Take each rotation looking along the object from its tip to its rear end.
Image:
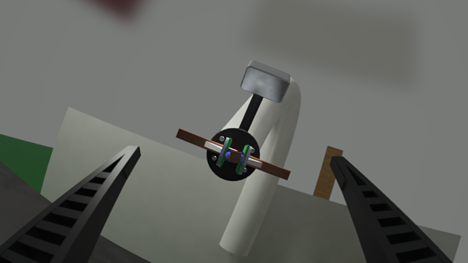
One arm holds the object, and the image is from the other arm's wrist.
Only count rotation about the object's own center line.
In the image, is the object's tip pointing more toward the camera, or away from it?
Toward

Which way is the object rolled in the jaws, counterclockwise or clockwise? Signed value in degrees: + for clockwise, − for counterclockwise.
-10
